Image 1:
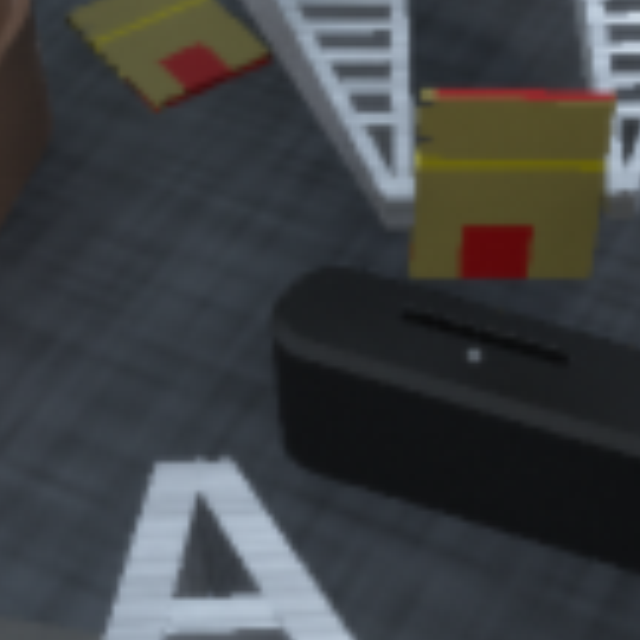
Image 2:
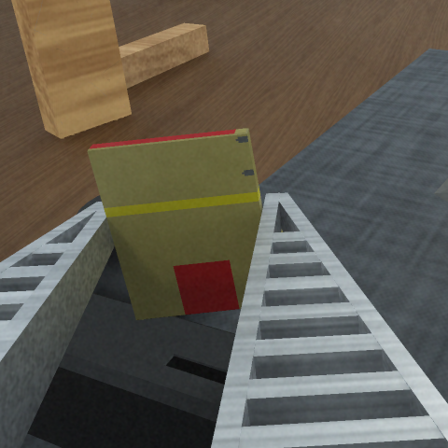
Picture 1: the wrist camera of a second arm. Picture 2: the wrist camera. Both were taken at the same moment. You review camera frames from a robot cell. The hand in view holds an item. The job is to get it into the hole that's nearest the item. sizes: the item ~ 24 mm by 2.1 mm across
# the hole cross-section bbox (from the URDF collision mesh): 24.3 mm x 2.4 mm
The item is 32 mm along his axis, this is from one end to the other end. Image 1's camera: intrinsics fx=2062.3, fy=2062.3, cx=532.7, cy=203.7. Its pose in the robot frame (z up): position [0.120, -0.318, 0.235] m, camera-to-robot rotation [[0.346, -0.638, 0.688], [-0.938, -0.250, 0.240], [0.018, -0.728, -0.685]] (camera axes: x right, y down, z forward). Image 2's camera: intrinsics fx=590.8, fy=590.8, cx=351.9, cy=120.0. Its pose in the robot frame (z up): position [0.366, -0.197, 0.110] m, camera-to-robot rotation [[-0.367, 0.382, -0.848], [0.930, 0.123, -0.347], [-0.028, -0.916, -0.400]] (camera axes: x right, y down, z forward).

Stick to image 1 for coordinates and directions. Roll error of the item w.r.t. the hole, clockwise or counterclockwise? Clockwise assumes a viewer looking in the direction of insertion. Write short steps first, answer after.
Across its lower end, its midline runs from (409, 272) to (588, 274)
Matched to the hole, that would run from (415, 245) to (583, 301)
So it's rolled about 24° counterclockwise
So: Counterclockwise

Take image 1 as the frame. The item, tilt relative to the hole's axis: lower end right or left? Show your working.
Lower end at (499, 273)
30 mm back along its center line: (517, 106)
If it were straight, that would be at (500, 101)
The difference has a component of 16.7 px right
At about 8.13 px/mm, that's 16.7 / 8.13 = 2.1 mm
Its rear end leans asin(2.1 / 30) = 4° that way, so its lower end points left
So: Left

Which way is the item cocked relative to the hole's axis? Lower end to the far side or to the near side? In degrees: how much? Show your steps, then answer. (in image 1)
Lower end at (499, 273)
30 mm back along its center line: (517, 106)
If it were straight, that would be at (500, 101)
The difference has a component of 4.6 px to the near side
At about 5.29 px/mm, that's 4.6 / 5.29 = 0.9 mm
Its rear end leans asin(0.9 / 30) = 2° that way, so its lower end points to the far side
So: 2° to the far side

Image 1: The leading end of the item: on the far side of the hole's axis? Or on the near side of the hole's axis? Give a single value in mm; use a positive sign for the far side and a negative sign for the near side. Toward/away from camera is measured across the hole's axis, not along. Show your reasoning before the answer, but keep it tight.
Image 1: lower end at (499, 273), hole at (485, 335)
Image 2: lower end at (208, 309), hole at (225, 377)
Let g be the gap along the axis, d the offset away from image 1's camera, and s the offset to the right in image 1
s ≈ 1.8 mm
In image 1 it looks 8.3 mm out along the axis: 0.68 g + 0.73 d = 8.3
In image 2 it looks 11.3 mm out along the axis: 0.7 g - 0.68 d + 0.22 s = 11.3
Solving: g = 14.0 mm, d = -1.6 mm
So: -1.6
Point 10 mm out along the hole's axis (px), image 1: (485, 285)
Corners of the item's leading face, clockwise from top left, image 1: (408, 266), (588, 268), (589, 280), (409, 278)
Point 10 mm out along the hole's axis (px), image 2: (219, 334)
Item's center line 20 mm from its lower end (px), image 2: (184, 207)
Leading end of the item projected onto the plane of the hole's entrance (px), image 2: (217, 370)
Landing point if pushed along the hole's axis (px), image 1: (498, 344)
